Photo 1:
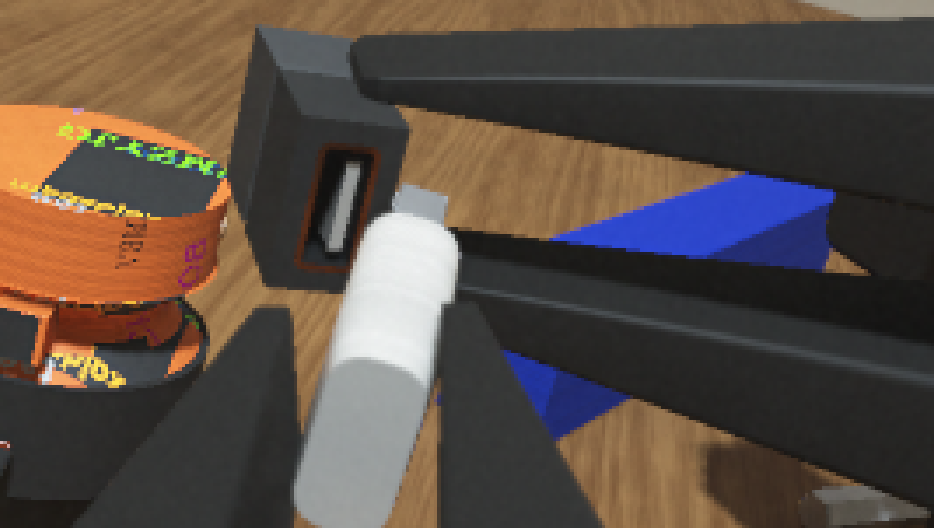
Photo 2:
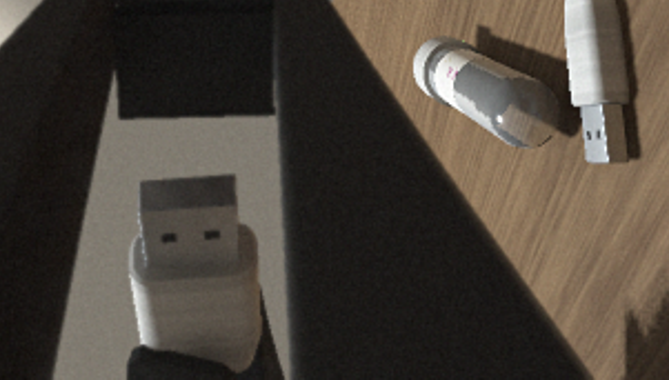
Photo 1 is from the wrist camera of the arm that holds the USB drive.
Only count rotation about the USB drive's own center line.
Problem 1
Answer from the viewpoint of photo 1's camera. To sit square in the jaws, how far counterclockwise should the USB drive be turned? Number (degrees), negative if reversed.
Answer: 18
